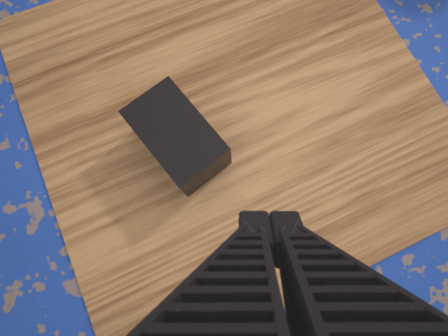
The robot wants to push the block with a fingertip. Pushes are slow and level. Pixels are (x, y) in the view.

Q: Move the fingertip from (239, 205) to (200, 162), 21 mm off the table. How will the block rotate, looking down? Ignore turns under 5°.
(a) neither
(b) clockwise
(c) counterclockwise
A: a
